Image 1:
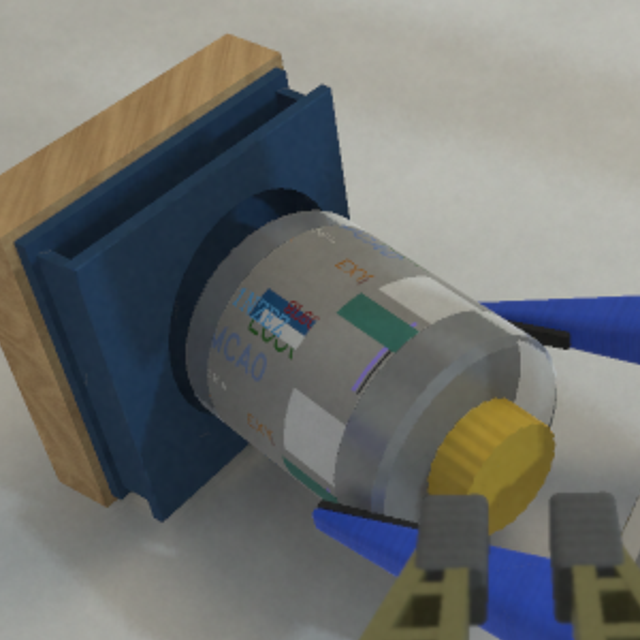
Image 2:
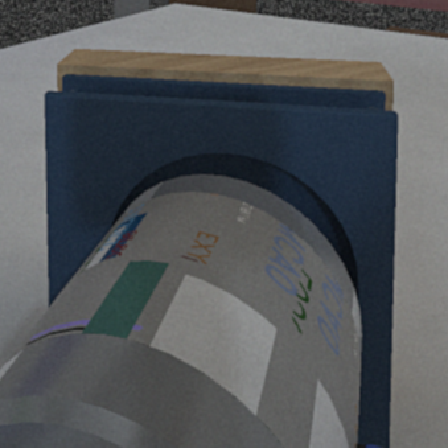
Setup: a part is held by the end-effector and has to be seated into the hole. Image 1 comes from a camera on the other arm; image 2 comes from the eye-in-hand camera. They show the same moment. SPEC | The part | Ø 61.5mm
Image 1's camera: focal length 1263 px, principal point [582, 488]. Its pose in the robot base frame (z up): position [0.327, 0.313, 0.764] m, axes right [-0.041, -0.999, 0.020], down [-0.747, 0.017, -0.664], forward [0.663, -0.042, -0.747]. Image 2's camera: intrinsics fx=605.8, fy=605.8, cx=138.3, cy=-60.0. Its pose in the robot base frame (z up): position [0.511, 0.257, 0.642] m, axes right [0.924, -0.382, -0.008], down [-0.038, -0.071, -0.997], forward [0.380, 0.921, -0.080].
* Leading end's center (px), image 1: [281, 316]
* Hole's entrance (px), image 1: [258, 305]
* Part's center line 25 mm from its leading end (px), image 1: [344, 361]
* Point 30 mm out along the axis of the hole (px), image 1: [348, 346]
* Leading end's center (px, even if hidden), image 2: [226, 295]
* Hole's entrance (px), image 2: [227, 274]
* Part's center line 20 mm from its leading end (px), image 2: [203, 354]
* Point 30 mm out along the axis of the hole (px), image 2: [220, 364]
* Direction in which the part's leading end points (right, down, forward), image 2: [0.37, -0.08, 0.92]
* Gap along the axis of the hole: 8 mm
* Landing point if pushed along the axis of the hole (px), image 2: [227, 275]
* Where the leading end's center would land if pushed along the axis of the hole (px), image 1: [258, 306]

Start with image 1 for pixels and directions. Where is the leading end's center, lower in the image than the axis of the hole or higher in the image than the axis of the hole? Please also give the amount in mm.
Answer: 0 mm

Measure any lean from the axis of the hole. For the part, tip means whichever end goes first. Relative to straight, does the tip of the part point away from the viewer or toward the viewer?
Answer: away

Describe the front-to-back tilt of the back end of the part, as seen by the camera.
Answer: Leaning toward the camera
